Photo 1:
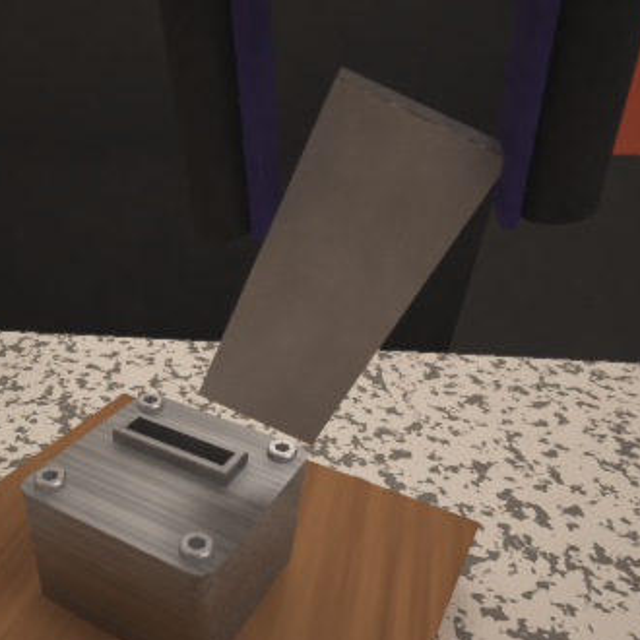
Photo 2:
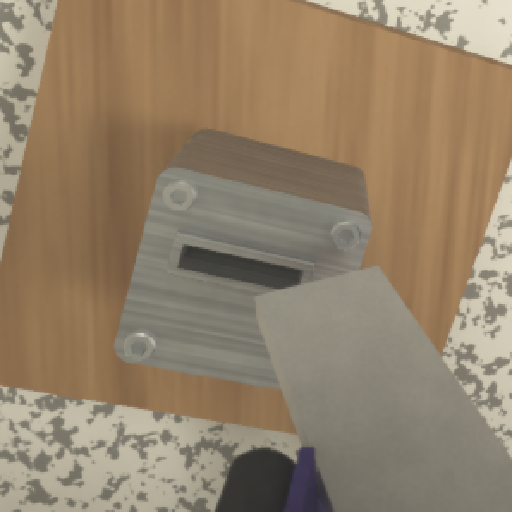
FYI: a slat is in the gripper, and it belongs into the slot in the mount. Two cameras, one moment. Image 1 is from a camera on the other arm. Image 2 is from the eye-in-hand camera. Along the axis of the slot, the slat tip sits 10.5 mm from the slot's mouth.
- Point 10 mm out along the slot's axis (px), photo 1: [179, 401]
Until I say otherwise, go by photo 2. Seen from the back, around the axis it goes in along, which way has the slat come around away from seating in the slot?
Counterclockwise
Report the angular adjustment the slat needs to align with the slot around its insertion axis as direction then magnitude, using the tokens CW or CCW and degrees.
CW 17
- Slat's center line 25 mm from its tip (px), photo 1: [309, 319]
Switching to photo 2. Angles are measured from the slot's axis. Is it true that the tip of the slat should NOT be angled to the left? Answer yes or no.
yes
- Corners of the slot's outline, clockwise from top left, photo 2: [183, 244], [304, 270], [297, 293], [176, 267]
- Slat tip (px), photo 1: [257, 412]
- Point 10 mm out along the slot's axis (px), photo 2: [233, 293]
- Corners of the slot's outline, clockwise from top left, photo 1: [124, 427], [139, 416], [235, 453], [222, 466]
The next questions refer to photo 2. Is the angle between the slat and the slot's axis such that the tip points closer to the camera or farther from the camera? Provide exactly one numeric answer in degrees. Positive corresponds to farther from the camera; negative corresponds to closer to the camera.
-4
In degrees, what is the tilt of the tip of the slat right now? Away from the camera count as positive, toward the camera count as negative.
-4°
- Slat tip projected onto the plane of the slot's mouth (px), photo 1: [253, 453]
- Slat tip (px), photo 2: [319, 290]
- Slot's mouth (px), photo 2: [241, 269]
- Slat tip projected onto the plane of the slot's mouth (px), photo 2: [320, 265]
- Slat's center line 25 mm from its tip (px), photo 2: [363, 375]
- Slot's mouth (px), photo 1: [178, 440]
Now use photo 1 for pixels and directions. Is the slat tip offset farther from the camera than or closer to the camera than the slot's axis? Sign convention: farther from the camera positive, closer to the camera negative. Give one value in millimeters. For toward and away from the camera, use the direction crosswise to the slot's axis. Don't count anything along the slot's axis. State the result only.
-3.7
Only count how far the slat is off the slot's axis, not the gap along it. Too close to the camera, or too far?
Too close.
